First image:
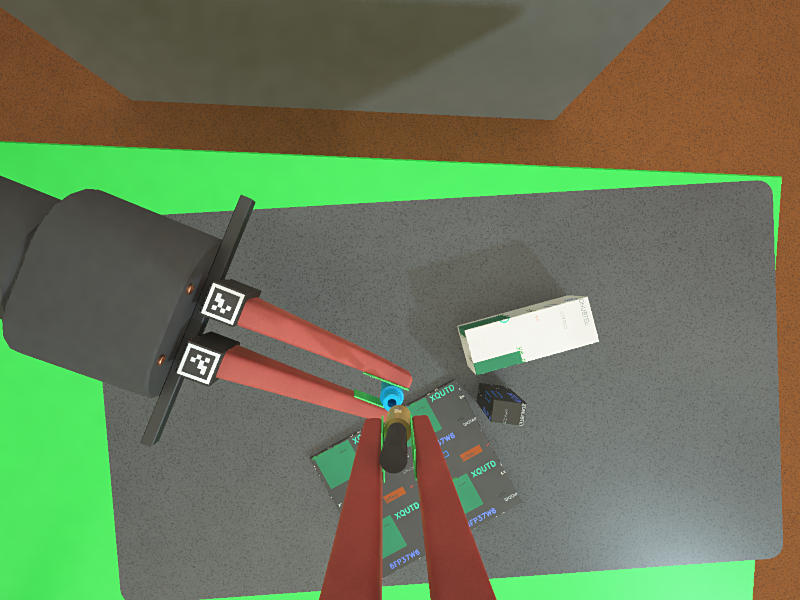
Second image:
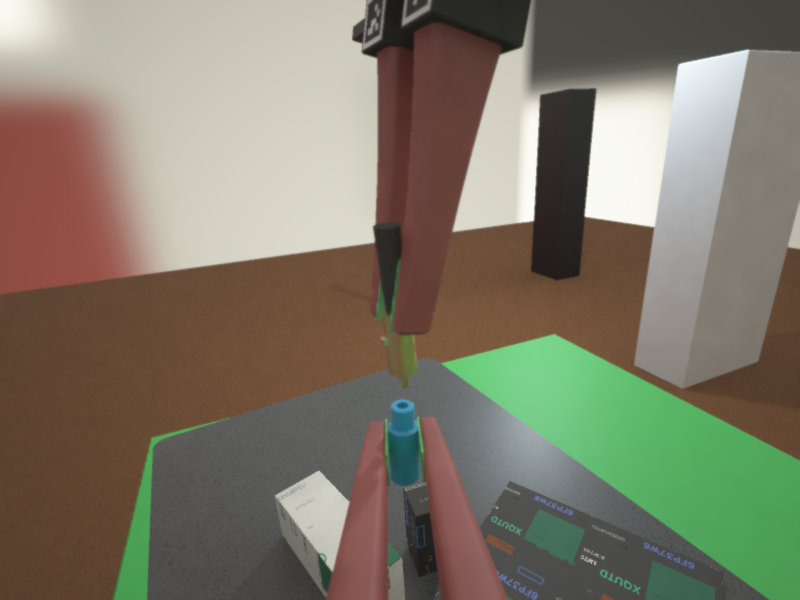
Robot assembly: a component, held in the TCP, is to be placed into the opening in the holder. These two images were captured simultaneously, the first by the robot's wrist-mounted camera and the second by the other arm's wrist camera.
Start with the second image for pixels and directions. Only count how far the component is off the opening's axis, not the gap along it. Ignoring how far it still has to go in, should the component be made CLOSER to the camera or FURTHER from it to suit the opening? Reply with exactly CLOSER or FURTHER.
CLOSER
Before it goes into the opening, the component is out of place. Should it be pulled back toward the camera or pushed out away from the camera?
Pulled back
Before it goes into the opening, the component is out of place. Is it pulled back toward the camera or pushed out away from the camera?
Pushed out
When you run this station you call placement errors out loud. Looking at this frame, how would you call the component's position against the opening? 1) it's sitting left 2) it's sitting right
2
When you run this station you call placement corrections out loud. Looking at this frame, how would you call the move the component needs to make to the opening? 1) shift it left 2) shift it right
1
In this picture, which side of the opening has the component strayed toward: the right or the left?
It has strayed toward the right.
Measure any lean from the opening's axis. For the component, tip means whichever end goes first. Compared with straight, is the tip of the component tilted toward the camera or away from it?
The tip is tilted 5° away from the camera.
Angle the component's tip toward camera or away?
toward
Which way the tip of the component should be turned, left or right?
It should be turned to the left.
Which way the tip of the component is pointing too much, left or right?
It points too much to the right.
